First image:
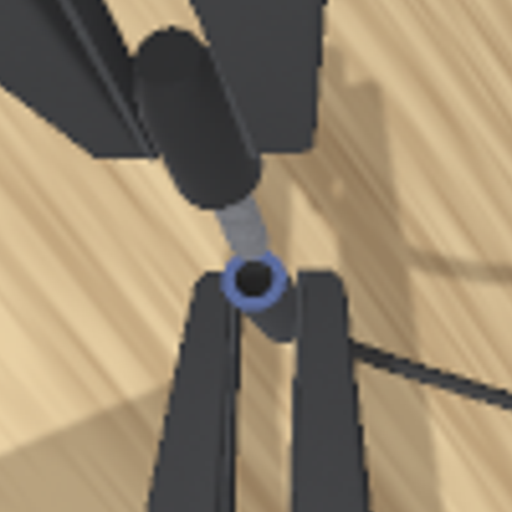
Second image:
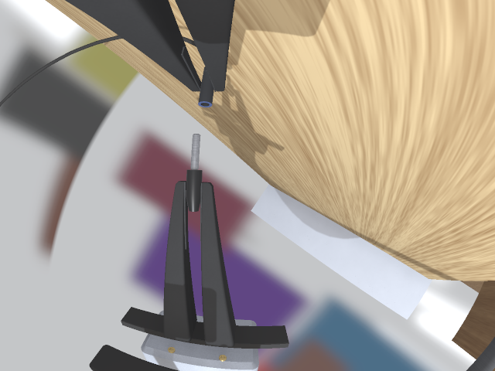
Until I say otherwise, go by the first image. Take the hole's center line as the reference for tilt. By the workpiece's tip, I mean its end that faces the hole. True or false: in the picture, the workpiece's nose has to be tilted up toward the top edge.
True
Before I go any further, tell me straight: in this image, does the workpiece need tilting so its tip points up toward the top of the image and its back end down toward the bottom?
Yes
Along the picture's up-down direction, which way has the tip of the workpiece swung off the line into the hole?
Downward
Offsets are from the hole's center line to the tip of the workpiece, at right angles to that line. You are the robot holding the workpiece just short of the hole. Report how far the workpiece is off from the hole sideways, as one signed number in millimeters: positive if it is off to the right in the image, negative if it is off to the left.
+2.5 mm
